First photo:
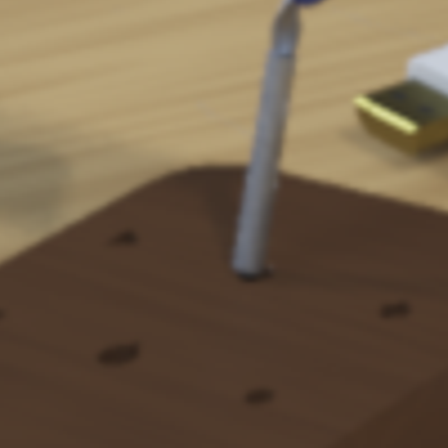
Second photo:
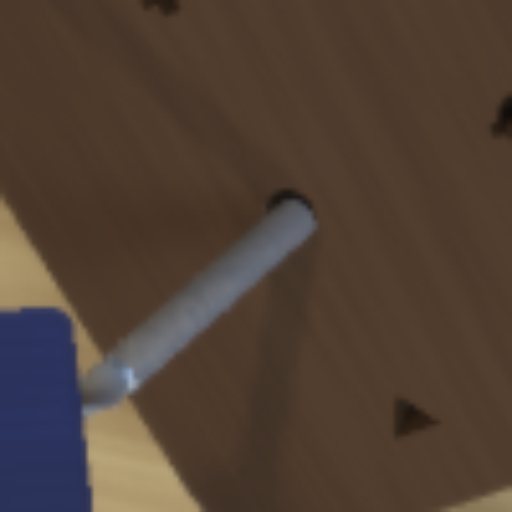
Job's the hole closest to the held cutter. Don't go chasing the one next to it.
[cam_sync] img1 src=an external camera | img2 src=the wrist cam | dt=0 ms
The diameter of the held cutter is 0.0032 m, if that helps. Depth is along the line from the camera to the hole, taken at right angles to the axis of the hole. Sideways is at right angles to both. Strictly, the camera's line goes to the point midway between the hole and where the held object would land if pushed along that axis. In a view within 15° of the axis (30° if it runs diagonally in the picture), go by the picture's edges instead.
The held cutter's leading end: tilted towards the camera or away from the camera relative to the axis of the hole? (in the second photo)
Towards
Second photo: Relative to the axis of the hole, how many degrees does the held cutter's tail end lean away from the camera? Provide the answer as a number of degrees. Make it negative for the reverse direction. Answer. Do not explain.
+13
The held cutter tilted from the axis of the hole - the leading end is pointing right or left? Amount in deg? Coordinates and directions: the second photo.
Right, 15 degrees
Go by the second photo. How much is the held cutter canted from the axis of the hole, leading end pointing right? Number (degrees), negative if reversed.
+15
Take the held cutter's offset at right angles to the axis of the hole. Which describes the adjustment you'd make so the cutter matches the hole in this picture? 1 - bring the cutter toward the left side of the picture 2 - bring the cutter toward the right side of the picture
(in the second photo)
1
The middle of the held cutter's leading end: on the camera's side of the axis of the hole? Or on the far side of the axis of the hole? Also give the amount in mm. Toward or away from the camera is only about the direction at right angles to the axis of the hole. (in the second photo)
Camera's side, 1 mm
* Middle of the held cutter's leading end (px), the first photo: (247, 271)
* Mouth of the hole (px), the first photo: (255, 273)
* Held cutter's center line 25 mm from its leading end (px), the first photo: (284, 39)
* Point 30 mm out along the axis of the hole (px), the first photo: (214, 8)
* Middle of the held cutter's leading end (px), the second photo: (298, 215)
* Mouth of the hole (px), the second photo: (289, 213)
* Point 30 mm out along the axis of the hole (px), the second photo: (178, 423)
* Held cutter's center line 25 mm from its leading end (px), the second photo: (103, 387)
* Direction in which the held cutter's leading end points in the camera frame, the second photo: [0.56, -0.57, 0.60]
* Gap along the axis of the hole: 1 mm
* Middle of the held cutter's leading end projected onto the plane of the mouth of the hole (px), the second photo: (300, 212)
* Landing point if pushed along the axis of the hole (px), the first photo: (248, 276)
